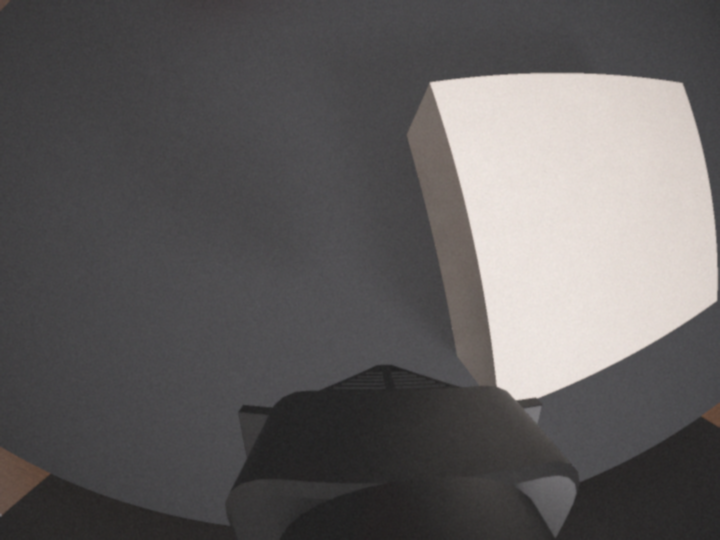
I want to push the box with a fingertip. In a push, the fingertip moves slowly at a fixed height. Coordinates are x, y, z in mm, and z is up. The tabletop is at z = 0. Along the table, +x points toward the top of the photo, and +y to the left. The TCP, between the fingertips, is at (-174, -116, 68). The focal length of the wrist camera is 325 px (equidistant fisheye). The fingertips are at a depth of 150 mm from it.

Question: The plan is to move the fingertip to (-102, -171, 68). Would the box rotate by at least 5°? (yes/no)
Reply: yes
